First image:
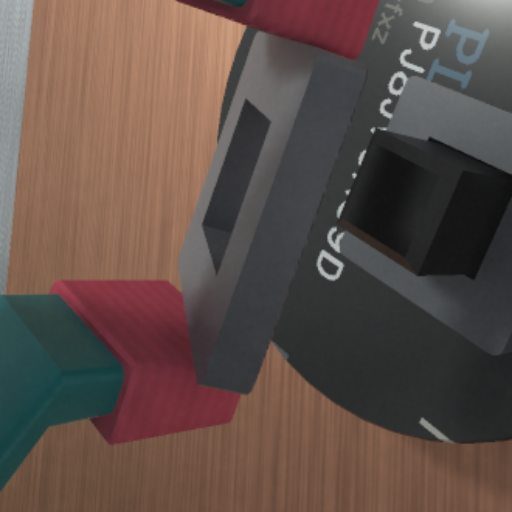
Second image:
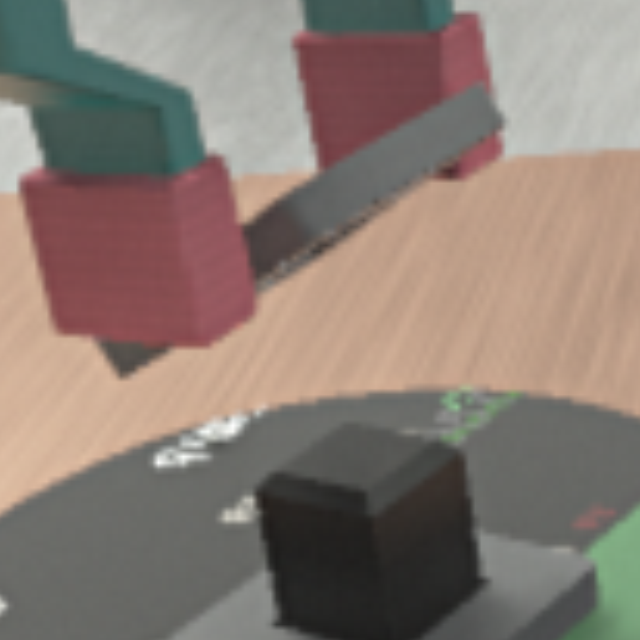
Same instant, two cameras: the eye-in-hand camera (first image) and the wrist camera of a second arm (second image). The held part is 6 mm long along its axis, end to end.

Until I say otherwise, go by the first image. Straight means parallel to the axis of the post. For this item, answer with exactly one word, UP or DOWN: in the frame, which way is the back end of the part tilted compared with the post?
UP

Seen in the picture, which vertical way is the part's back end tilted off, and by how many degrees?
Up, 10°

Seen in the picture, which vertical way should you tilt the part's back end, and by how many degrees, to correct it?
Down, 10°

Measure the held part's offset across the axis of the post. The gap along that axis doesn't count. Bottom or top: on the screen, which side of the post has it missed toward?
bottom

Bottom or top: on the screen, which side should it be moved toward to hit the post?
top

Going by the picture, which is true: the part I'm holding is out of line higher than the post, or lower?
lower

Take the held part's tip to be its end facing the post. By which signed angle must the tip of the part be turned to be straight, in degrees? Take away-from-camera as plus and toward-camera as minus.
+31°

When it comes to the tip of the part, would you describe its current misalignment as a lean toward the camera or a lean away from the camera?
Toward

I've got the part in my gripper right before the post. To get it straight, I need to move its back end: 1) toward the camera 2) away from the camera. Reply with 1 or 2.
1
